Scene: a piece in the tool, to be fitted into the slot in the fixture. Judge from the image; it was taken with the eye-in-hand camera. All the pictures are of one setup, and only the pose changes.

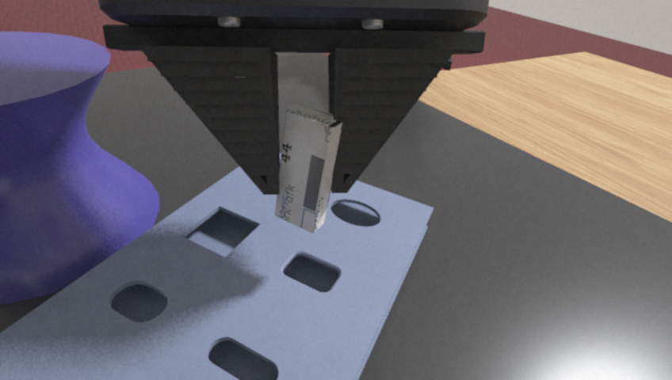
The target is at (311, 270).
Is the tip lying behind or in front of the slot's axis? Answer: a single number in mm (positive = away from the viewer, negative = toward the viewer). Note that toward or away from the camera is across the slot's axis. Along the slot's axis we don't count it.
3
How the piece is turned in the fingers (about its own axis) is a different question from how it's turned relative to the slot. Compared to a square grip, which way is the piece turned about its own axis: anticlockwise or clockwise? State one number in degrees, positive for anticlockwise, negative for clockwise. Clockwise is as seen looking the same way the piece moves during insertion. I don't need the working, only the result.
-31
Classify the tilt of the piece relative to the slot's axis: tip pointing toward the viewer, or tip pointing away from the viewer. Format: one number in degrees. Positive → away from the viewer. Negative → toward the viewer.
-4
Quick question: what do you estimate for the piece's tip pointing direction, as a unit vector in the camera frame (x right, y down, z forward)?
[-0.18, 0.83, 0.53]

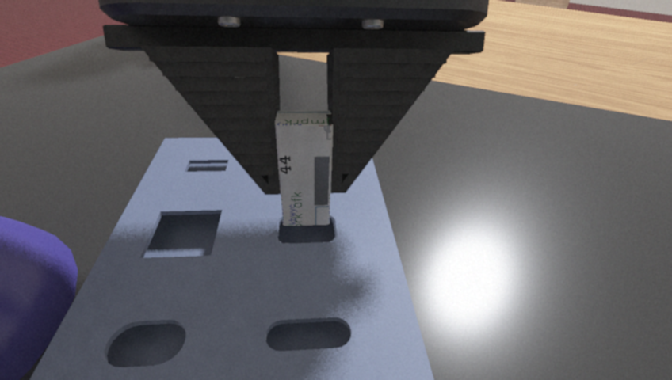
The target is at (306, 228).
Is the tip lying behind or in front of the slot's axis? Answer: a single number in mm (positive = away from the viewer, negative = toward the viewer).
0
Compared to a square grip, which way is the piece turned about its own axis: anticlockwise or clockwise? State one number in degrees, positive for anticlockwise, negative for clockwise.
0
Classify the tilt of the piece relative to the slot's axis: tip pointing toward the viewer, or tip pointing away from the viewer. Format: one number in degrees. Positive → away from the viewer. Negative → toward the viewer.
0
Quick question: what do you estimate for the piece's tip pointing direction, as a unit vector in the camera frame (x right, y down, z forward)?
[-0.04, 0.78, 0.62]

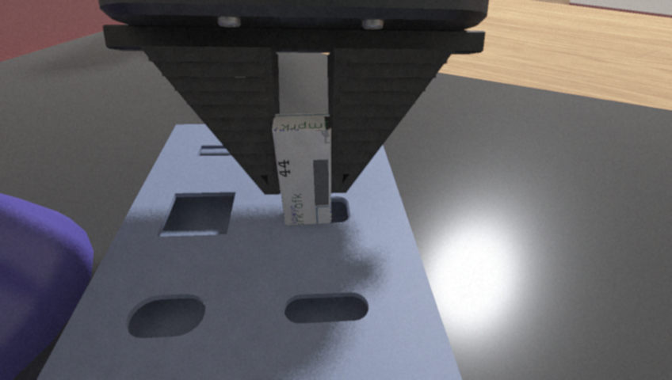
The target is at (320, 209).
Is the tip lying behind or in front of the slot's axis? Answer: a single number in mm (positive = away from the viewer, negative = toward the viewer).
-4
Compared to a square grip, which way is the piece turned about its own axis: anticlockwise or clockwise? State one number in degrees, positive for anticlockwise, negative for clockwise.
0
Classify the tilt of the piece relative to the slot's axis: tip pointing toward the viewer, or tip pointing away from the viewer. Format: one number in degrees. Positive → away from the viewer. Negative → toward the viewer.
4
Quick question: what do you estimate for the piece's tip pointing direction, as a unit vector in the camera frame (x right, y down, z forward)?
[-0.01, 0.73, 0.68]

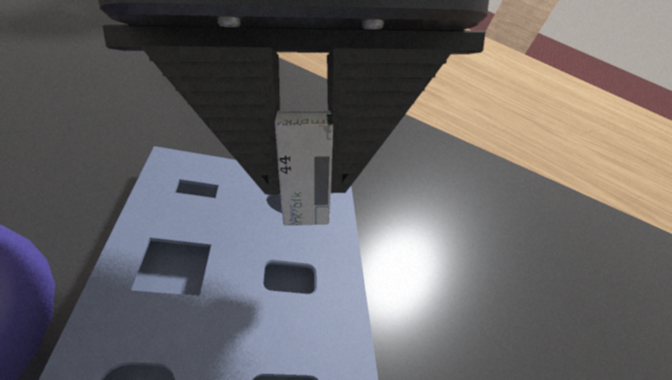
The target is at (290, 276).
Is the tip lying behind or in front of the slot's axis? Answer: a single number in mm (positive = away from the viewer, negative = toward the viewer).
6
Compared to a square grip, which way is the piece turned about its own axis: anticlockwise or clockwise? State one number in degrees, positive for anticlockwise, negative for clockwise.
0
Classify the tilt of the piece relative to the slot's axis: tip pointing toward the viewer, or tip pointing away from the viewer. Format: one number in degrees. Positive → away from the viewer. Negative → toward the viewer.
-2
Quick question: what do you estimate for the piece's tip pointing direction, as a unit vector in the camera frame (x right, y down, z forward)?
[-0.04, 0.78, 0.62]

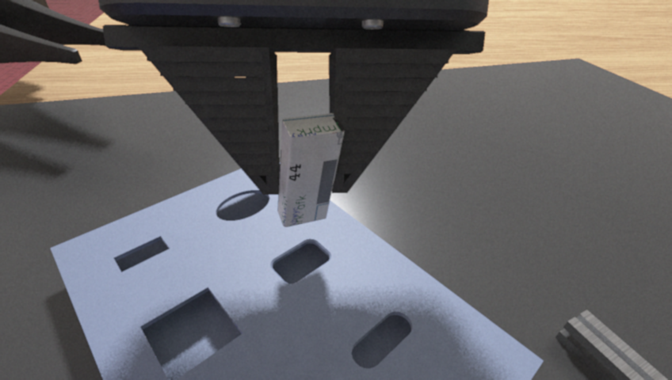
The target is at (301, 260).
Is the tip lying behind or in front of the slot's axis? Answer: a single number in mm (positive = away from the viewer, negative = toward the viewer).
6
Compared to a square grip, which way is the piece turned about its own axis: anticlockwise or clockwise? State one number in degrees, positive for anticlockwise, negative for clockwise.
18
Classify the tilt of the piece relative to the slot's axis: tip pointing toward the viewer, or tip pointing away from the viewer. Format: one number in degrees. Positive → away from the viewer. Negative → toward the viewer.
7
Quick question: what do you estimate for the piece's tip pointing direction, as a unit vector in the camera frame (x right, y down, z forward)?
[-0.15, 0.70, 0.70]

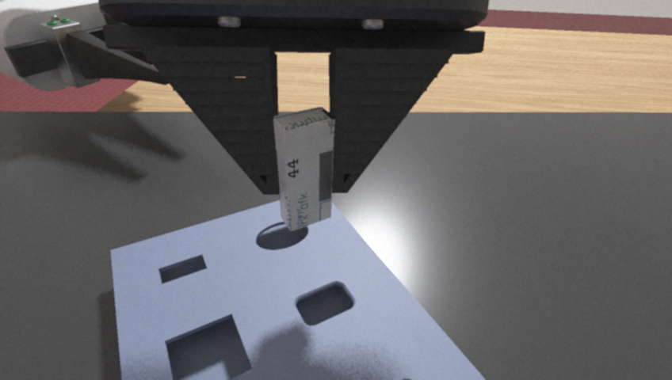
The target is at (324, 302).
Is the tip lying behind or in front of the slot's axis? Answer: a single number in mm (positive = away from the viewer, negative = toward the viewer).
13
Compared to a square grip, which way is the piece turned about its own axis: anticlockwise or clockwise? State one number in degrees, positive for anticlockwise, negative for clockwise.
25
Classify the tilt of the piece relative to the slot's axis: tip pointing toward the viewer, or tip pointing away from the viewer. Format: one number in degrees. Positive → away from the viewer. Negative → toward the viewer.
2
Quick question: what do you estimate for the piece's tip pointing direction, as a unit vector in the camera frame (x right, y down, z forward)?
[-0.04, 0.78, 0.62]
